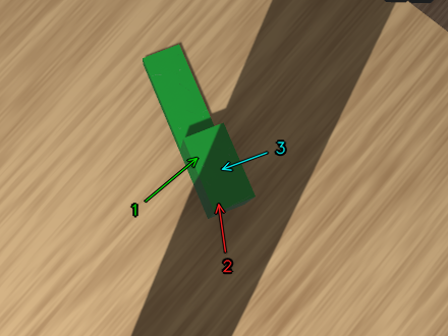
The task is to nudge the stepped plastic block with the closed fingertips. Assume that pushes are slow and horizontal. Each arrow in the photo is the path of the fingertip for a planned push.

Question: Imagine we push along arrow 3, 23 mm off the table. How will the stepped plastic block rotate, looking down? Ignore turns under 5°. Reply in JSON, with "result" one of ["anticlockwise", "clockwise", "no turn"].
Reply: {"result": "clockwise"}
